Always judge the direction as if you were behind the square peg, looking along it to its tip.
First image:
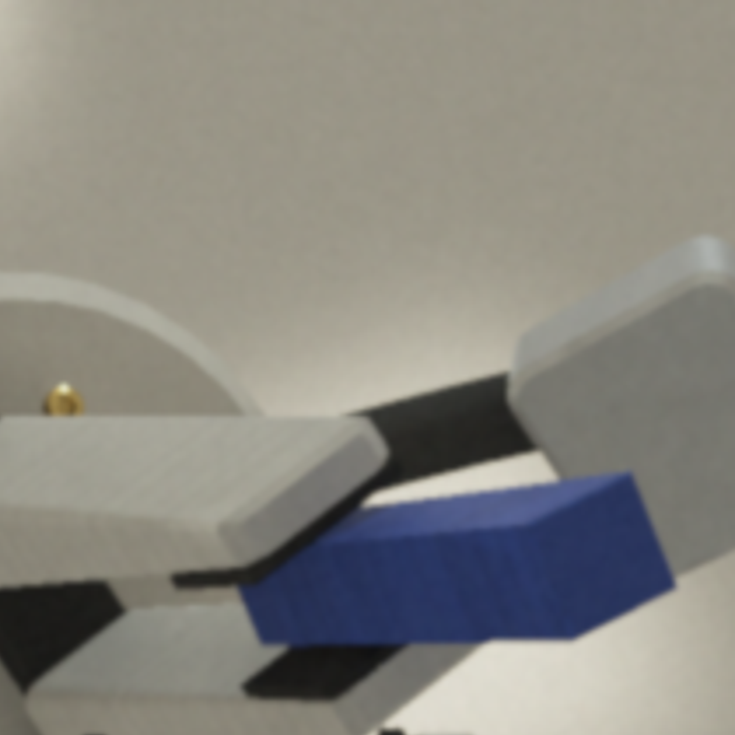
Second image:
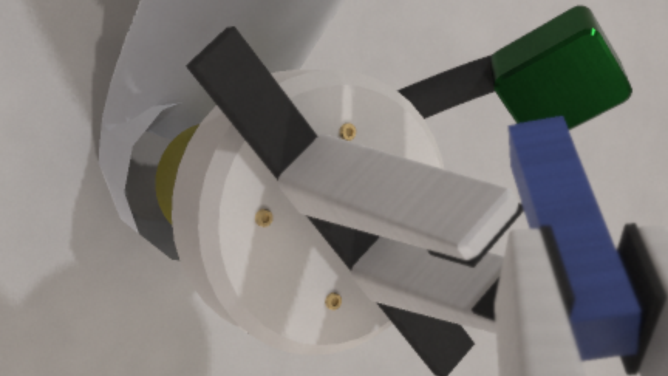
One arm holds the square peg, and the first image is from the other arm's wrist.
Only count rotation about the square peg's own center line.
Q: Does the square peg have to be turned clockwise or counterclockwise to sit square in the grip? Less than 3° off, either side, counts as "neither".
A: Clockwise
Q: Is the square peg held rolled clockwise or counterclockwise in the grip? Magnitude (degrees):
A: 11° counterclockwise
